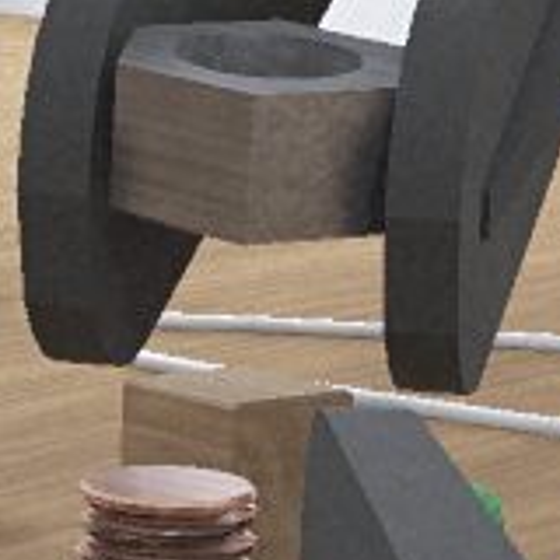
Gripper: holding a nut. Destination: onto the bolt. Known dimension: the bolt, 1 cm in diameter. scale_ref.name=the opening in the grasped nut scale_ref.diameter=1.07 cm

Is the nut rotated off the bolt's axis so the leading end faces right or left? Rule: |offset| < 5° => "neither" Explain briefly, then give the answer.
Leading end at [257, 201]
10 mm back along its center line: [270, 29]
If it were straight, that would be at [266, 24]
The difference has a component of 4.0 px right
At about 17.83 px/mm, that's 4.0 / 17.83 = 0.2 mm
Its back end leans asin(0.2 / 10) = 1° that way, so its leading end points left
=> neither
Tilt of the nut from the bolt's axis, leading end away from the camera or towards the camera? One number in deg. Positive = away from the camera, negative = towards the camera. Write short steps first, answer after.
If it were straight, the nut would be seen about 83° from end-on
It's seen about 74° from end-on
Its back end leans 83 - 74 = 9° towards the camera, so its leading end points away from the camera
=> 9
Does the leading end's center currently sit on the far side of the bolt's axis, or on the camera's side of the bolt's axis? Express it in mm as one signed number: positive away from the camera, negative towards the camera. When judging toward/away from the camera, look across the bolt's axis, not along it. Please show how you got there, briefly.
Leading end at [257, 201], bolt at [168, 483]
Gap along the axis ≈ 13.7 mm
Pushed straight on, it lands at [244, 437]
Its miss has a component of 49.1 px away from the camera
Scale that way ≈ 3.61 px/mm
Offset = 49.1 / 3.61 = 13.6 mm
=> 13.6
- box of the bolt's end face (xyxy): [79, 464, 256, 502]
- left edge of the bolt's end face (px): [79, 479]
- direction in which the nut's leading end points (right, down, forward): [-0.05, 0.92, 0.40]
